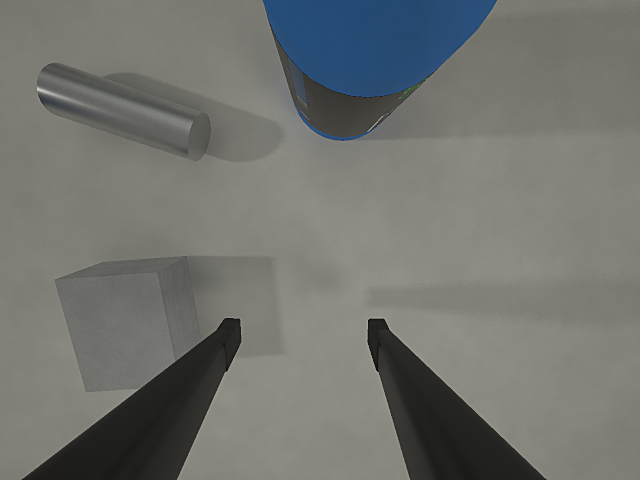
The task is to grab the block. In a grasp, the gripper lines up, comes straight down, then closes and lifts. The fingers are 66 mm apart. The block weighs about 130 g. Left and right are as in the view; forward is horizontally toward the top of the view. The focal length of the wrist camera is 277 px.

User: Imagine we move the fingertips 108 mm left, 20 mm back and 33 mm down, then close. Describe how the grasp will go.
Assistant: It's held firmly, and lifts cleanly.
